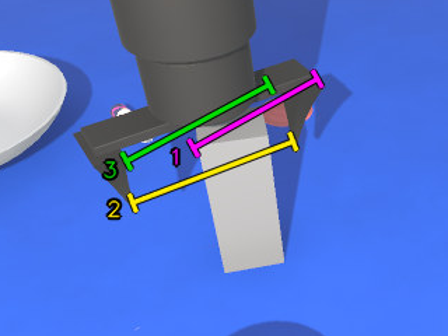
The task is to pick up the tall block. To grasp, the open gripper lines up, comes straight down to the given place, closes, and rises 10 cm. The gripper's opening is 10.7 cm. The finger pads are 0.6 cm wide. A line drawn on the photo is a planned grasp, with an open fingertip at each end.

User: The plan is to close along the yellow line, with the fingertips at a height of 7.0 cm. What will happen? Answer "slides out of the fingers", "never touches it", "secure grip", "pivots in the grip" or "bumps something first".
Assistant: secure grip
